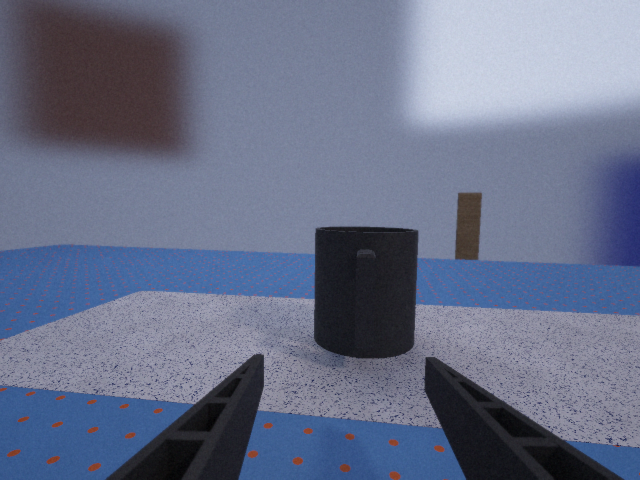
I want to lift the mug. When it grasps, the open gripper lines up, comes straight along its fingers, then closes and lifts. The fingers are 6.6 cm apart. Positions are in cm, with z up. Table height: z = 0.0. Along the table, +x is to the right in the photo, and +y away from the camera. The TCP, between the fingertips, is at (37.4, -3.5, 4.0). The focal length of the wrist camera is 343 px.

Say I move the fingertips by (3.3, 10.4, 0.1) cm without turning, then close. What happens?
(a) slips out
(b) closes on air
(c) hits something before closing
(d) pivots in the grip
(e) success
e
